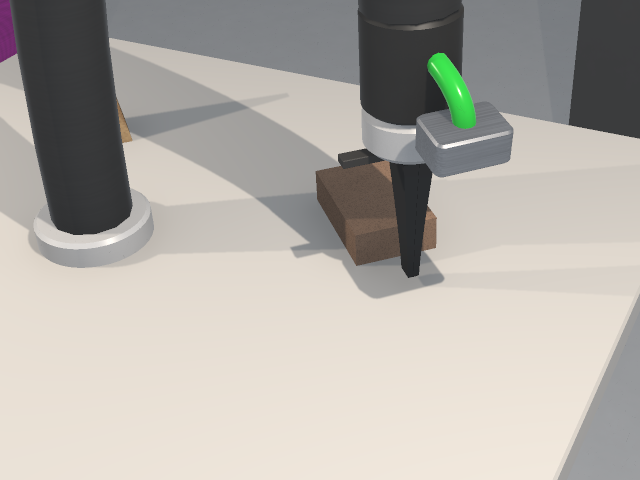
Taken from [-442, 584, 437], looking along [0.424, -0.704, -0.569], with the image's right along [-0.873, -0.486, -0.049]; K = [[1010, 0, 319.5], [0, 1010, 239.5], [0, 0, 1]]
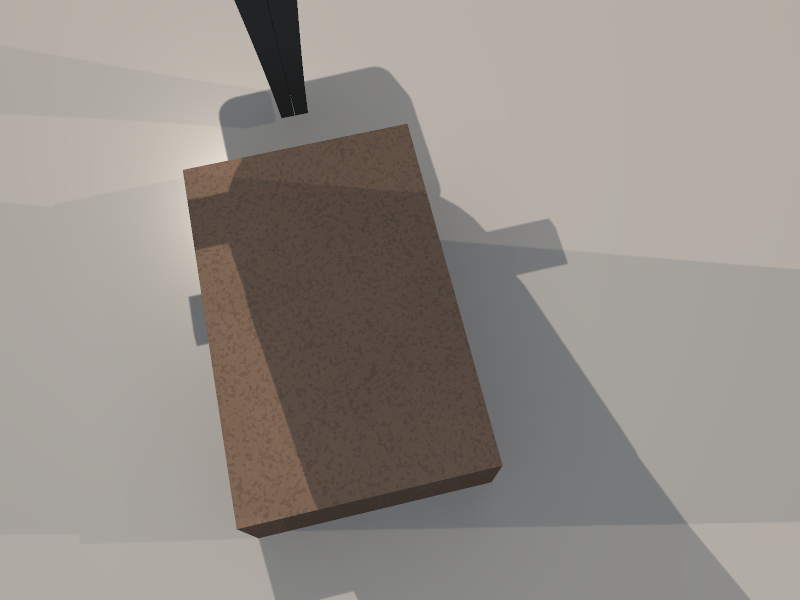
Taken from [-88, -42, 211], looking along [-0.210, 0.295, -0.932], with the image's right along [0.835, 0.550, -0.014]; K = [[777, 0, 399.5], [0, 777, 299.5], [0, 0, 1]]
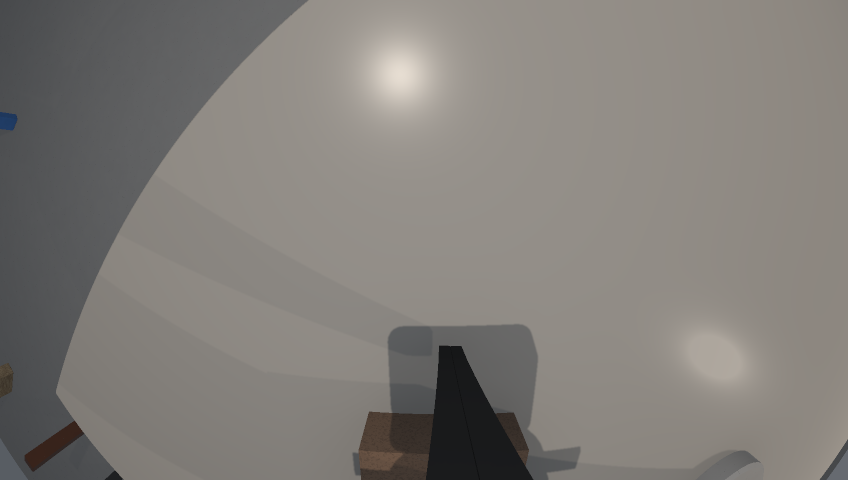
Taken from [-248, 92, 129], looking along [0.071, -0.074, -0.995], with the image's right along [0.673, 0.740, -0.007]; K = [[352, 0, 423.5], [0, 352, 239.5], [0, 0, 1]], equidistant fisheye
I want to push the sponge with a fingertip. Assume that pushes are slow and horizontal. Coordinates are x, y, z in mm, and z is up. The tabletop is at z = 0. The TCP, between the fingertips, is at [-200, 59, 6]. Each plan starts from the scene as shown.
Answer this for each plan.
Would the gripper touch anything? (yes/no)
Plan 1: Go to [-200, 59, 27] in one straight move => no
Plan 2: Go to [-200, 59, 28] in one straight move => no
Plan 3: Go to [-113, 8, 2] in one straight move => yes
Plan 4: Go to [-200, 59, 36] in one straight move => no
